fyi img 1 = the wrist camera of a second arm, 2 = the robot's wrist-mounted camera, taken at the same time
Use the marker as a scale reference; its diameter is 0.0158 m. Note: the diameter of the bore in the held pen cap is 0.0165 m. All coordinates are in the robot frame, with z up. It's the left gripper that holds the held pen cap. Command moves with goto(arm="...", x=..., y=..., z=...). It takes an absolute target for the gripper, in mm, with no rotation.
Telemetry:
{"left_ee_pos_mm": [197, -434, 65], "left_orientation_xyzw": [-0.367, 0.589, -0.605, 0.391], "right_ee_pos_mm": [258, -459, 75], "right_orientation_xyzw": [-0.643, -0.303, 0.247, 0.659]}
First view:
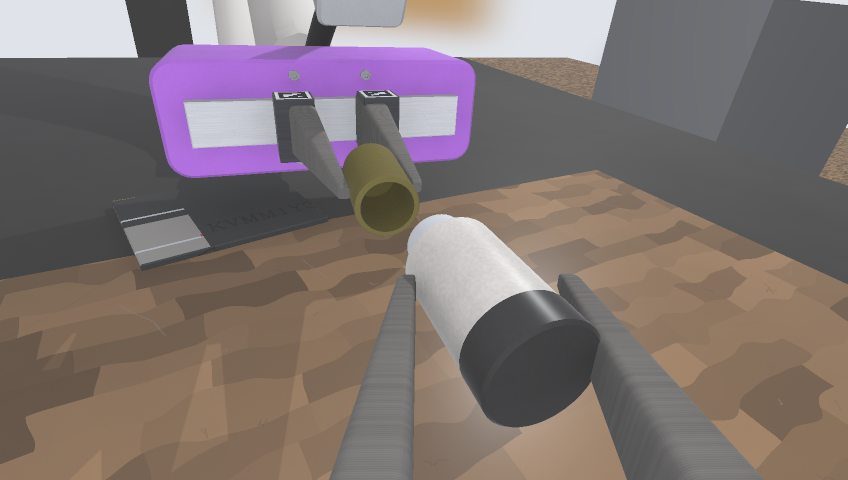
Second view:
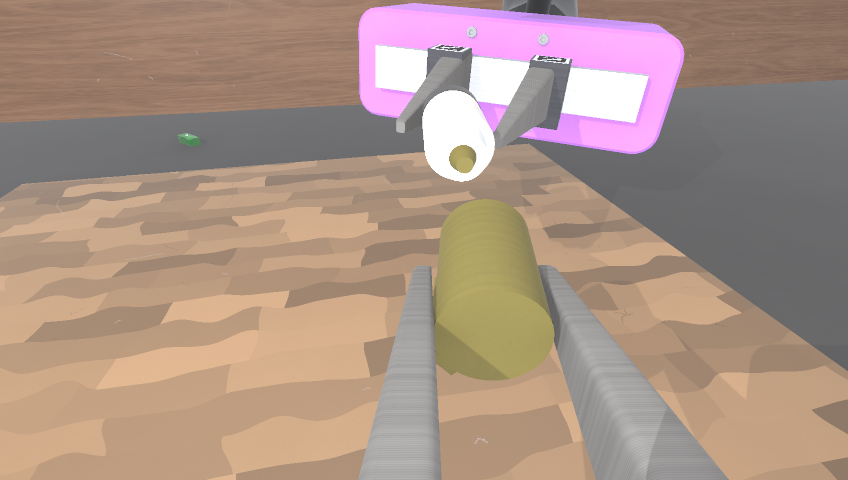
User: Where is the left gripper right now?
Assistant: [197, -434, 65]
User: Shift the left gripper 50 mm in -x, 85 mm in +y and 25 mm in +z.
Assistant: goto(arm="left", x=147, y=-349, z=90)
